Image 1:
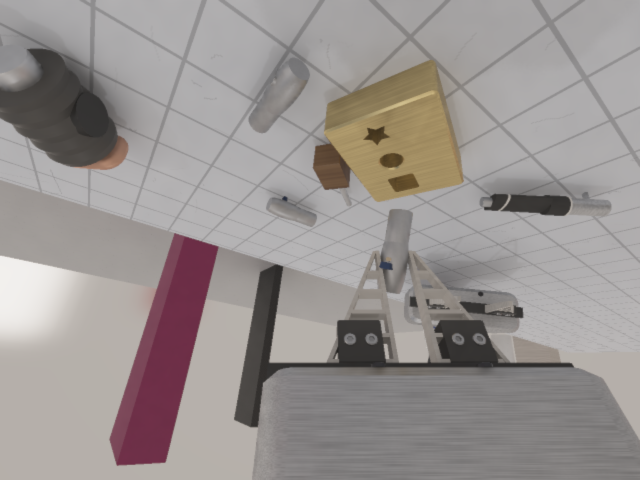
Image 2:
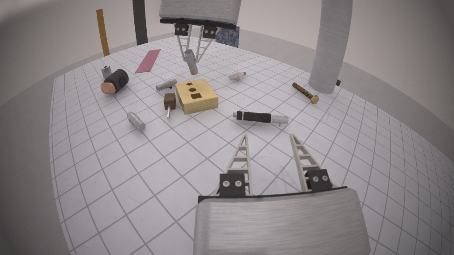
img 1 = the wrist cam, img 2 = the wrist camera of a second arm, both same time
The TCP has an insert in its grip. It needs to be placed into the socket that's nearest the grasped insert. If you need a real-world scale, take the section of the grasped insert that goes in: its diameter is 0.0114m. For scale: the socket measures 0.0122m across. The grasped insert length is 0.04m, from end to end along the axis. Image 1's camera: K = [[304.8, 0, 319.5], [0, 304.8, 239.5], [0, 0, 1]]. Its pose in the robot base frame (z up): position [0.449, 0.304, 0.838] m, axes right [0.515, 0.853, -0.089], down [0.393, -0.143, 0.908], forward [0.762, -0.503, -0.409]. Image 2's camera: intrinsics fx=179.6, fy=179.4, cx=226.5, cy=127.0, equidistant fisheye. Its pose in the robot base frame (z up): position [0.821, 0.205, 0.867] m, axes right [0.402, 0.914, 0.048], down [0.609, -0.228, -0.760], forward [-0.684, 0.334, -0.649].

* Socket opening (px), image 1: [391, 161]
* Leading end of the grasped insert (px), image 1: [401, 211]
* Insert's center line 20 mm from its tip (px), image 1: [394, 251]
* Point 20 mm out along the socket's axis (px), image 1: [391, 193]
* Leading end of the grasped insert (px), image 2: [194, 72]
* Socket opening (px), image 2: [192, 89]
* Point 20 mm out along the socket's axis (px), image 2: [191, 78]
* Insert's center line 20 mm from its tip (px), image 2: [191, 62]
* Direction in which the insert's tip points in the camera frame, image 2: [0.09, 0.52, 0.85]
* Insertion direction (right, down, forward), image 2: [-0.05, 0.76, 0.65]
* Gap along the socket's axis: 29 mm
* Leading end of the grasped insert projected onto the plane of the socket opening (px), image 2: [195, 90]
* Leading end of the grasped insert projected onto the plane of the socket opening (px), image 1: [400, 163]

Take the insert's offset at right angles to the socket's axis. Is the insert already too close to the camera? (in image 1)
No

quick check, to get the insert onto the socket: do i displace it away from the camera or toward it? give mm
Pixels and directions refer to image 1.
toward the camera, 2 mm

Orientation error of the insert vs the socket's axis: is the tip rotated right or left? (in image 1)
Right

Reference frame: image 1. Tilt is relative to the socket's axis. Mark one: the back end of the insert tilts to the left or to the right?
left

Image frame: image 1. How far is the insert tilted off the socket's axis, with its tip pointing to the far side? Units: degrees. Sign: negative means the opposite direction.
-18

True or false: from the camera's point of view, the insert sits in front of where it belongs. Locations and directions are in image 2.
True

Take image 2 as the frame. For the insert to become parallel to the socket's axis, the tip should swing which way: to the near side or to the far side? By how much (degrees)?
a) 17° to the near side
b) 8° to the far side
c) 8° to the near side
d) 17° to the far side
a
